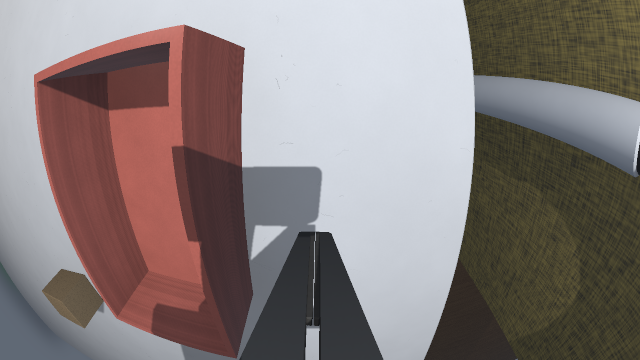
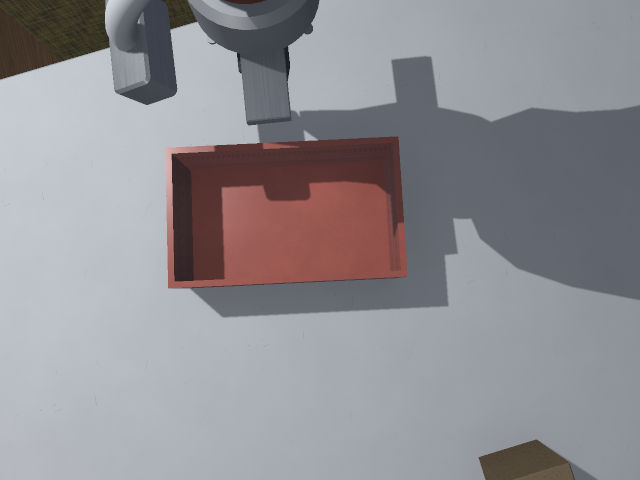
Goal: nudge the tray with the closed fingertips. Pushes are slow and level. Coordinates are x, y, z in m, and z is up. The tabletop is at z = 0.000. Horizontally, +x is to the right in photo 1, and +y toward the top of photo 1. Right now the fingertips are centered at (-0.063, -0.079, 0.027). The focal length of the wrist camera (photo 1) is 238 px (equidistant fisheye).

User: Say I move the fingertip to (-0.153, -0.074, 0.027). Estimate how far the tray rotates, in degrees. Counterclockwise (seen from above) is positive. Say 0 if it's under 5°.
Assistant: 0

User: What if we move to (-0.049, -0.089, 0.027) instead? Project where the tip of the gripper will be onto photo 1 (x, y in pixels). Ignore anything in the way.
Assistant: (348, 253)

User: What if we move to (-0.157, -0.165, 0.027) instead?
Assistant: (184, 323)

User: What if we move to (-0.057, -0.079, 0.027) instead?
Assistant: (329, 235)

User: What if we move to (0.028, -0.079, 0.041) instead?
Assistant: (512, 240)

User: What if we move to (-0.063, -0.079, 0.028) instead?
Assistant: (315, 236)
